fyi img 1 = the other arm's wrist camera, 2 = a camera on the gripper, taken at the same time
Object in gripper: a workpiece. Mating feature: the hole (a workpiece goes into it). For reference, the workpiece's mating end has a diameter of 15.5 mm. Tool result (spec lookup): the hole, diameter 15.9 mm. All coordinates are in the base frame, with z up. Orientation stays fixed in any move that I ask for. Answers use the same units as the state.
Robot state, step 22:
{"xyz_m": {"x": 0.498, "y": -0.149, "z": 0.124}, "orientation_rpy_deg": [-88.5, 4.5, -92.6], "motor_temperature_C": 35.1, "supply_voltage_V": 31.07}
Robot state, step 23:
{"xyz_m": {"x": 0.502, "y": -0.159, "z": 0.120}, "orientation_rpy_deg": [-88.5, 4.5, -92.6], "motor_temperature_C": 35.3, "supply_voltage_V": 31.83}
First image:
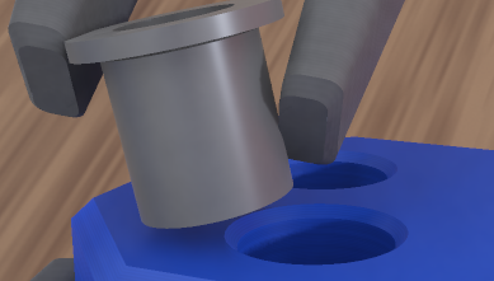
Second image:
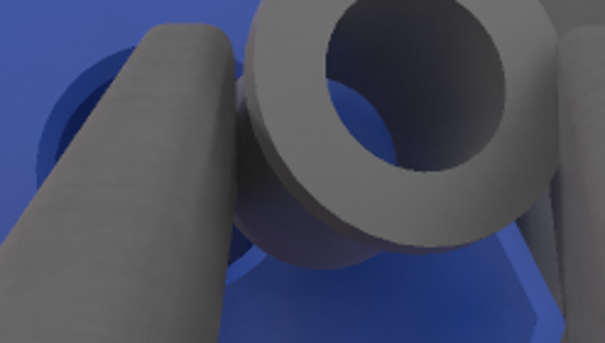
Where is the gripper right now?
{"x": 0.502, "y": -0.159, "z": 0.120}
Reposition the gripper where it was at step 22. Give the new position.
{"x": 0.498, "y": -0.149, "z": 0.124}
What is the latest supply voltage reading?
31.83 V
